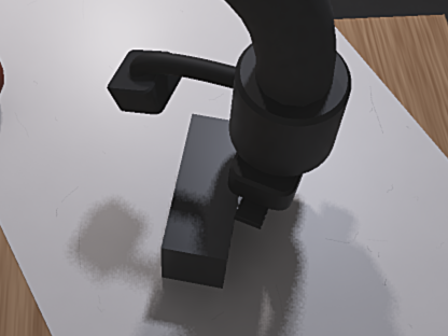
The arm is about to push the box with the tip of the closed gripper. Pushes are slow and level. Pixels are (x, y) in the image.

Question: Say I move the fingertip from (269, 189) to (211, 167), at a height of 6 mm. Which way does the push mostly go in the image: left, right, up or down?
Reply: left

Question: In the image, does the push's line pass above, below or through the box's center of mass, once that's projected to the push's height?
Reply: Above it

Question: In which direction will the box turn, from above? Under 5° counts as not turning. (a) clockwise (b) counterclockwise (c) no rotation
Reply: b
